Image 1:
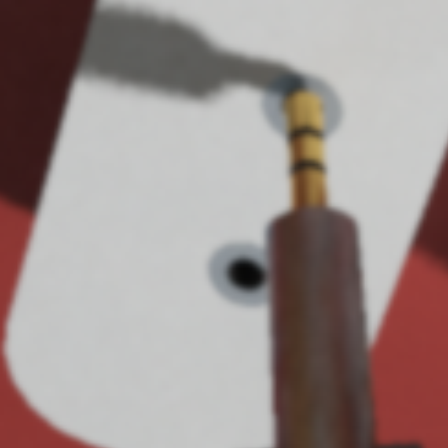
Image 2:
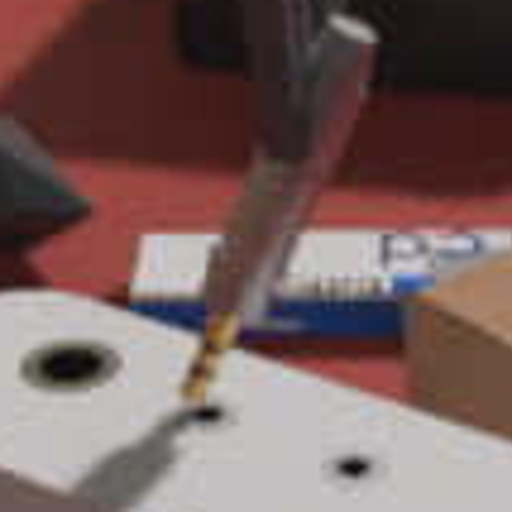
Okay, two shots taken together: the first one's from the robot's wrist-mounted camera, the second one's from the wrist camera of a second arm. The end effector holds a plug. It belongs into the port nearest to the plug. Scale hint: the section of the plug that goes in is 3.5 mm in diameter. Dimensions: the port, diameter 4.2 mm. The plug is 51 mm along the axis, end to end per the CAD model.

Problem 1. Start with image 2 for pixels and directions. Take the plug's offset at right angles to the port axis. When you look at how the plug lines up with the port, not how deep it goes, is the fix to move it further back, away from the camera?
No
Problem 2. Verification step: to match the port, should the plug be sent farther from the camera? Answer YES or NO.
NO
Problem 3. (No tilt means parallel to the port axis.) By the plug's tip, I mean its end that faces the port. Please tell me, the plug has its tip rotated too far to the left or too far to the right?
Too far to the left.
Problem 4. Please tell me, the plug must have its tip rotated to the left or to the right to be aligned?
To the right.
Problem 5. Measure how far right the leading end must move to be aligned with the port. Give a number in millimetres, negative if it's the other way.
2
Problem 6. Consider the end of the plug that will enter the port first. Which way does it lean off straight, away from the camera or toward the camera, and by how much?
Toward the camera, 3°
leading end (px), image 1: (302, 98)
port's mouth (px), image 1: (302, 107)
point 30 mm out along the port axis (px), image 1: (244, 322)
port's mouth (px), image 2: (206, 414)
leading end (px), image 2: (189, 399)
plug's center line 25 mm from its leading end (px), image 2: (267, 223)
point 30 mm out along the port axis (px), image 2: (194, 194)
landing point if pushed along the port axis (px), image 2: (190, 410)
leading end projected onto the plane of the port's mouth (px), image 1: (305, 88)
